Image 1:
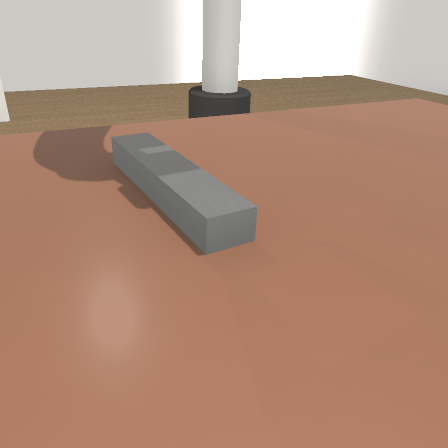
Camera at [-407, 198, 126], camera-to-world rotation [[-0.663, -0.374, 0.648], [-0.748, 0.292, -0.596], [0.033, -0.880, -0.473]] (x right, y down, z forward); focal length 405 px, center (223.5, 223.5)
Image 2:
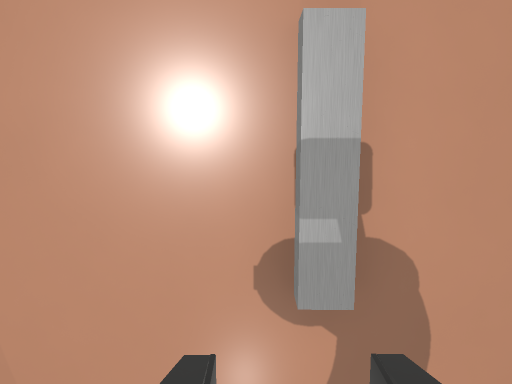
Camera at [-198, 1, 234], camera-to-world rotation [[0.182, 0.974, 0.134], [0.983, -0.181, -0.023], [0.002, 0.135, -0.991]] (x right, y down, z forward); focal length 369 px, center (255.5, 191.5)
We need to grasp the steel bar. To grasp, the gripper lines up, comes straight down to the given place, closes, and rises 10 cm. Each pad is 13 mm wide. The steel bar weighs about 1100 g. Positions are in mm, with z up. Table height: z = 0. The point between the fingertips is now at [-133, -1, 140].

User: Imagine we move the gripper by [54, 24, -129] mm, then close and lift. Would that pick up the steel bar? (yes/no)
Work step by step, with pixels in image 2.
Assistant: Open fingertips: [291, 319] and [357, 319]
Their height above the table: 12 mm
Way in: clear.
Between the pads: nothing. They close 6 mm to the side of it.
Answer: no

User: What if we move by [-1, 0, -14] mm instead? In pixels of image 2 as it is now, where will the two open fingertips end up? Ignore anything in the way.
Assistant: [220, 345] and [355, 344]
